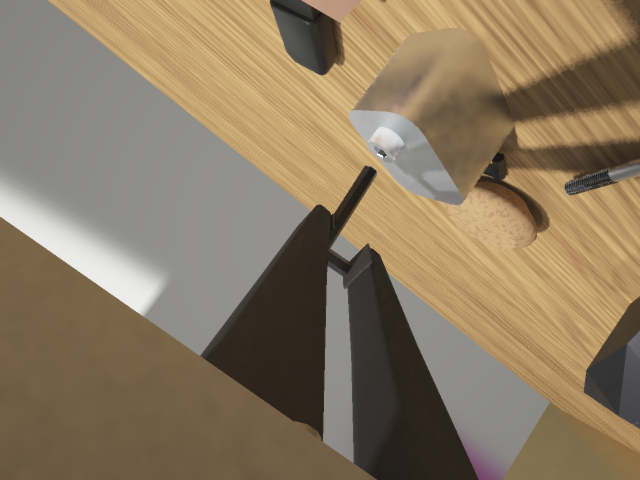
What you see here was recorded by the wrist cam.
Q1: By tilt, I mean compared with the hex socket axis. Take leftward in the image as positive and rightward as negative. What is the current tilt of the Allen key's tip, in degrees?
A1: 3°

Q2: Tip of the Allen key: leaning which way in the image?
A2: Left

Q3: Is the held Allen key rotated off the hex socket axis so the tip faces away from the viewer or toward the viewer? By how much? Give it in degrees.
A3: away, 2°

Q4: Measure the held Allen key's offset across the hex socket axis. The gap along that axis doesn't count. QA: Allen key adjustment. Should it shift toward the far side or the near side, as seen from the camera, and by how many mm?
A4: Far side, 1.7 mm

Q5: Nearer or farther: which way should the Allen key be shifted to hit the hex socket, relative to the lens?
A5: Farther

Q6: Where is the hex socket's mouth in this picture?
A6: (379, 152)

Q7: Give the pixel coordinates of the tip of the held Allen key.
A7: (371, 169)

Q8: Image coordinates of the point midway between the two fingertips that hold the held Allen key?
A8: (338, 242)

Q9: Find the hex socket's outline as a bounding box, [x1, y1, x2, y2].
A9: [373, 147, 386, 157]

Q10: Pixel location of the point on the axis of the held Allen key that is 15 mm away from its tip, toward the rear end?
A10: (349, 204)

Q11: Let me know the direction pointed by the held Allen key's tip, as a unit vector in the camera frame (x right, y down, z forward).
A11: [0.53, -0.83, 0.15]

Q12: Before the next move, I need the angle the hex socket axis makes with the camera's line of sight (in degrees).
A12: 68°

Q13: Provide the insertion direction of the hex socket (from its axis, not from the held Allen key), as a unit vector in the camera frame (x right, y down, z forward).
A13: [0.58, -0.80, 0.11]

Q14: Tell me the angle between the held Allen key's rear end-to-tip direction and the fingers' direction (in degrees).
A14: 63°

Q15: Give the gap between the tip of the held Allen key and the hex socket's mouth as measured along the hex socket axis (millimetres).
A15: 7.6 mm

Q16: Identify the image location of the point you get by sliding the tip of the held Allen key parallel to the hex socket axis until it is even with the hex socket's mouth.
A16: (383, 152)

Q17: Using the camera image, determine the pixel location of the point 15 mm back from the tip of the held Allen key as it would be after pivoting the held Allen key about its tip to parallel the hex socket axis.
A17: (346, 203)

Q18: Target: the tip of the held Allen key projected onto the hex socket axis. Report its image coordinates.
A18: (367, 168)
